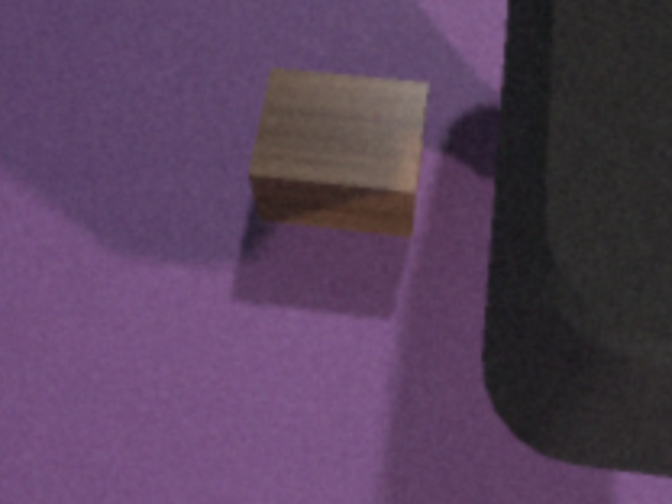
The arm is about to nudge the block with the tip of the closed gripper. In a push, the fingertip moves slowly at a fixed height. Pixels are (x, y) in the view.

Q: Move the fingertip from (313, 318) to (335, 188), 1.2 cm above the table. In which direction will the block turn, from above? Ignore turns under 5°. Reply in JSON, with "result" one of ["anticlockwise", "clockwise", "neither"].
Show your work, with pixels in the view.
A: In the view, it goes mostly up.
The center of mass is at (342, 153). Projected to the push's height, it's at (341, 148).
The push's line passes through the center of mass.
Pushing up, through the center of mass, slides it with almost no turn.
Answer: {"result": "neither"}
